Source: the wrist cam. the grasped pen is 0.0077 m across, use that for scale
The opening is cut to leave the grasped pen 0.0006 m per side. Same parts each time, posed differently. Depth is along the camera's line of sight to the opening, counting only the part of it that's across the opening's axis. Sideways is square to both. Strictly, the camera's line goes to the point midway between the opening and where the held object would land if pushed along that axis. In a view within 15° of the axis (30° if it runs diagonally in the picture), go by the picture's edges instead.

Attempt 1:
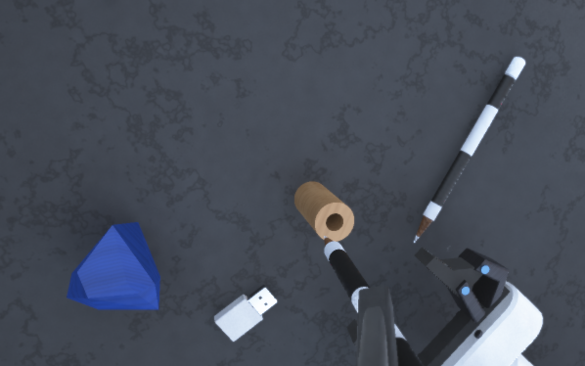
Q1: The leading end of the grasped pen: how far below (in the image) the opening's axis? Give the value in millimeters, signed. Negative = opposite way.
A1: 2.1

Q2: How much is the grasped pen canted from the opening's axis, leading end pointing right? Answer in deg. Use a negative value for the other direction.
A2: 5

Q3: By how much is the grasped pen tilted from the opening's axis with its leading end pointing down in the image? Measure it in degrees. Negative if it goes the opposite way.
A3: 1
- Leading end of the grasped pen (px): (324, 236)
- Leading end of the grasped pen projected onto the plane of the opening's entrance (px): (317, 228)
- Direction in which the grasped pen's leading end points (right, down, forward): [-0.24, -0.22, 0.95]

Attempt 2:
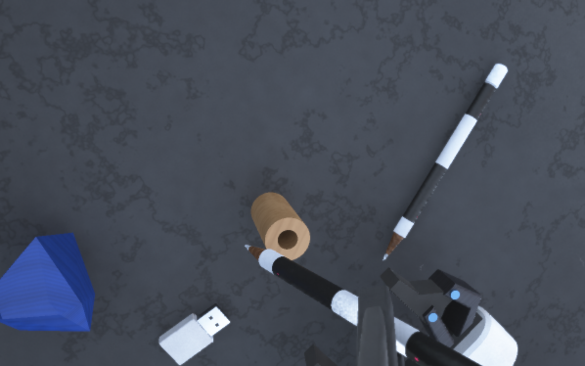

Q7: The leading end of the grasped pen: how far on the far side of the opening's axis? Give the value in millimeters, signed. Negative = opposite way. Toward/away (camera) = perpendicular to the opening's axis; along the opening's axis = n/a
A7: -6.8

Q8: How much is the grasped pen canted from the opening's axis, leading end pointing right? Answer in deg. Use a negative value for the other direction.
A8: -20

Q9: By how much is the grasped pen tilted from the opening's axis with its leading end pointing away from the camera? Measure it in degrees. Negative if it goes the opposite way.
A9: -8
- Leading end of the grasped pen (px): (245, 245)
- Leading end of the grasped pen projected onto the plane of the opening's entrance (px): (245, 244)
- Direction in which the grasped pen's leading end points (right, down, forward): [-0.64, -0.19, 0.75]

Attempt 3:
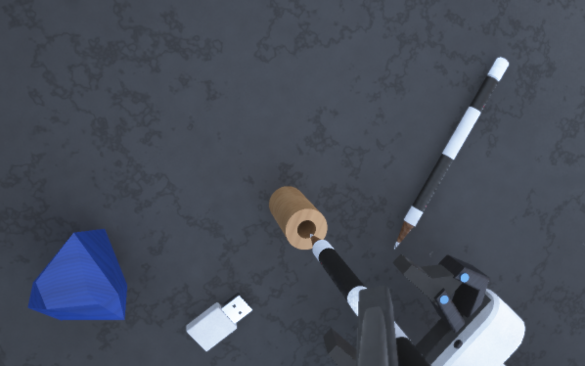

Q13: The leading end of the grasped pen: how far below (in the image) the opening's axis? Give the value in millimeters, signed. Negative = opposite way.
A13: 0.0

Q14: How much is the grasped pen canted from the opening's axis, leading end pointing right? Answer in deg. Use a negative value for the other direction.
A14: 0

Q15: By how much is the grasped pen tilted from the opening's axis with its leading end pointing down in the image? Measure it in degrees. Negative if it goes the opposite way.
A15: 0
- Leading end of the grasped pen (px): (310, 234)
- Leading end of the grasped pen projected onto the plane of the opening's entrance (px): (306, 229)
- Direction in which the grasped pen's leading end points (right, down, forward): [-0.31, -0.23, 0.92]

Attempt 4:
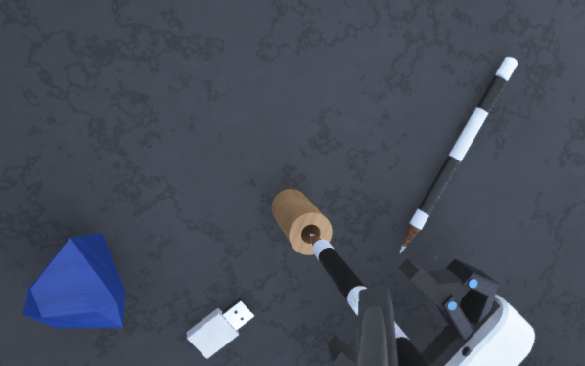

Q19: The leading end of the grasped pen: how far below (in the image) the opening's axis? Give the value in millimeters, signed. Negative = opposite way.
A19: 0.0

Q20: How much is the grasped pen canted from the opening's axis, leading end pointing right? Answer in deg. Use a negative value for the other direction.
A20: 0

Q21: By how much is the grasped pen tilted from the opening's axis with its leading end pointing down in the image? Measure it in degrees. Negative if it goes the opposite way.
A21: 0
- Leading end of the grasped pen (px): (310, 234)
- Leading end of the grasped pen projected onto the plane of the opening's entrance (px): (310, 234)
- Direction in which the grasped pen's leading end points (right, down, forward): [-0.31, -0.23, 0.92]
